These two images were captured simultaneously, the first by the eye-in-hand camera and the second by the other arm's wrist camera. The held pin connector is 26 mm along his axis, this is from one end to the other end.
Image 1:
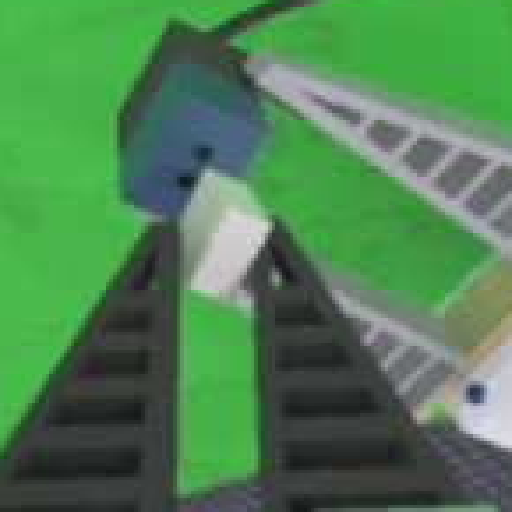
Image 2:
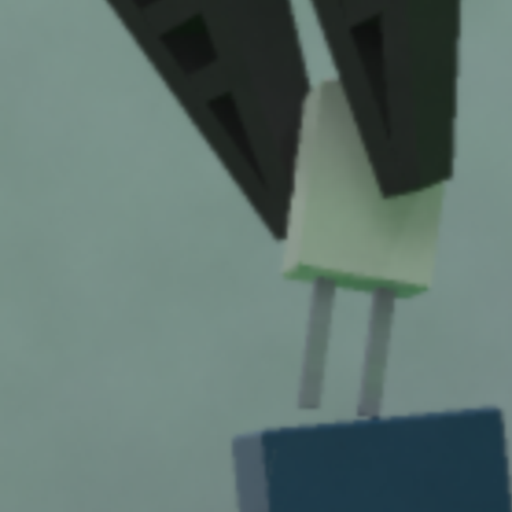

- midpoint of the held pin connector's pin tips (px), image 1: (194, 186)
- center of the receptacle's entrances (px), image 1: (194, 168)
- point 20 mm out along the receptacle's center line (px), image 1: (204, 250)
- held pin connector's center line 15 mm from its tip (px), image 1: (213, 224)
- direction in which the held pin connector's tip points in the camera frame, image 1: [-0.21, -0.25, 0.95]
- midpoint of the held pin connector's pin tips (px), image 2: (338, 411)
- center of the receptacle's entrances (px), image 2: (361, 421)
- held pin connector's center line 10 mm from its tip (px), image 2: (354, 291)
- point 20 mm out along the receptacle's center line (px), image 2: (336, 179)
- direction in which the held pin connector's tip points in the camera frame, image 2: [-0.13, 0.99, -0.05]
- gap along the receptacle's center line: 0.001 m
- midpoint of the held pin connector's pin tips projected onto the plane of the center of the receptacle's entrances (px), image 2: (339, 423)
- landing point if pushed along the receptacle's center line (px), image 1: (193, 182)
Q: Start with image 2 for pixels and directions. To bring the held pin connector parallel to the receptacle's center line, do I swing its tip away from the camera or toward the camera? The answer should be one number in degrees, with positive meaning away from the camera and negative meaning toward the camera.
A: +4
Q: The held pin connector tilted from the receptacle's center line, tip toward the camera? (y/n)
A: yes
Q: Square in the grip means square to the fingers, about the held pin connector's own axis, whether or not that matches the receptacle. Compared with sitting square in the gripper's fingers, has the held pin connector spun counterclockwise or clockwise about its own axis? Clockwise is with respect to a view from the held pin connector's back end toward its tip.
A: clockwise
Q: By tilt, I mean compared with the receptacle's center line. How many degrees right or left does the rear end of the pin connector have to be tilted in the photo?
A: 13° left.
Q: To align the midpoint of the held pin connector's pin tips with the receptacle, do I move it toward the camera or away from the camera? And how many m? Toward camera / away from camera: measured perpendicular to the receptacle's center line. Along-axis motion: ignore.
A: away, 0.002 m
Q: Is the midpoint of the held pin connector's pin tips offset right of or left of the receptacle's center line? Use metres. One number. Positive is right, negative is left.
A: -0.002
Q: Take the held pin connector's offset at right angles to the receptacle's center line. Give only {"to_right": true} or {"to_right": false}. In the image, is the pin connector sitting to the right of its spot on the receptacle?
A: {"to_right": false}
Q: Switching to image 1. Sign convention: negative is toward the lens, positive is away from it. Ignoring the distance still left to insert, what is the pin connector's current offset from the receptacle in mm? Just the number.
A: 2
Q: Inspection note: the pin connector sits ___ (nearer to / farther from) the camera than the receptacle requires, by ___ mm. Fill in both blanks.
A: Farther from, 2 mm
